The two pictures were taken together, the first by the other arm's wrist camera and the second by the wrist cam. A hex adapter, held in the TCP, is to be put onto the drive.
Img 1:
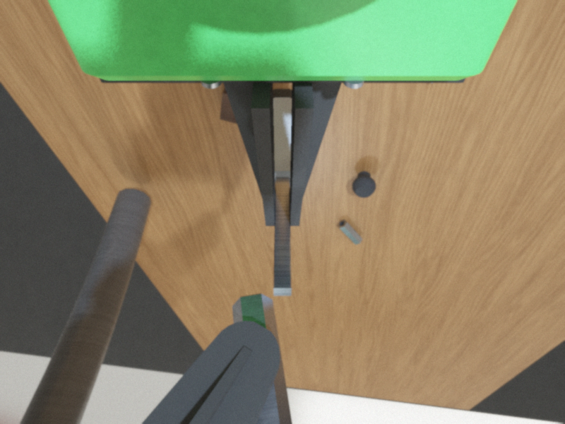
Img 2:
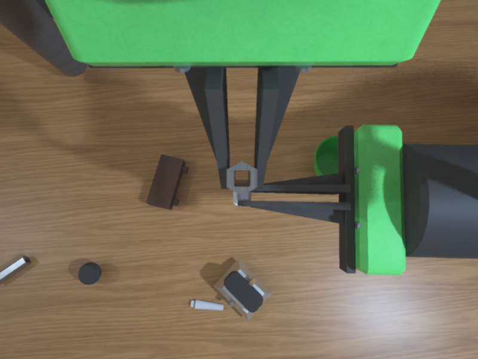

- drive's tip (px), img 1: (282, 291)
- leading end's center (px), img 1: (252, 302)
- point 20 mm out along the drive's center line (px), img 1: (282, 349)
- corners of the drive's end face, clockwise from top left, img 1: (273, 287), (291, 287), (291, 295), (273, 295)
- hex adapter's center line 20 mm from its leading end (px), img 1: (259, 360)
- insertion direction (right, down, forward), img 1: [0.00, -0.79, 0.61]
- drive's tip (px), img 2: (242, 193)
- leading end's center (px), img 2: (242, 173)
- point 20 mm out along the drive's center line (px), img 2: (243, 191)
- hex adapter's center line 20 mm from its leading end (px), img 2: (242, 175)
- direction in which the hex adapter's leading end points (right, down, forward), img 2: [0.01, -0.07, 1.00]
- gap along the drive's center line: 4 mm
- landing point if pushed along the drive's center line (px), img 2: (241, 174)
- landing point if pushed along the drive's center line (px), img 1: (252, 292)
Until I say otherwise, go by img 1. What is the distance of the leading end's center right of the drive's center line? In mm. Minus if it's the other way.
-11
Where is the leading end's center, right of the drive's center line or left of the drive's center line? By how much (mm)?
11 mm left
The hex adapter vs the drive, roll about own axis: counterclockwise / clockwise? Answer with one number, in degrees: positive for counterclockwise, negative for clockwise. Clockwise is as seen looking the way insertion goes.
1.3
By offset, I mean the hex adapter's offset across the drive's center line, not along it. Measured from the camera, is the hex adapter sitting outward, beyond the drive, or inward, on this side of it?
Outward
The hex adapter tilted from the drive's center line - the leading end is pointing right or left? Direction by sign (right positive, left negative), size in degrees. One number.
-9.5
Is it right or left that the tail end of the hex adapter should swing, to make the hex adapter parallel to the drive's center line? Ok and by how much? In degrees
9.5° left
